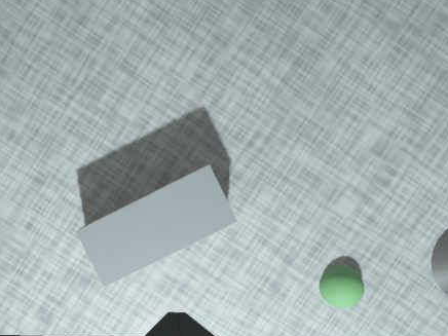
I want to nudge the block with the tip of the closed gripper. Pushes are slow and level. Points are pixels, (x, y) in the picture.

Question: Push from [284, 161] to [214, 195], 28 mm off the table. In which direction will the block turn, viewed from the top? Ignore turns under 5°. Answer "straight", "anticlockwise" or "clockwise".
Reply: straight
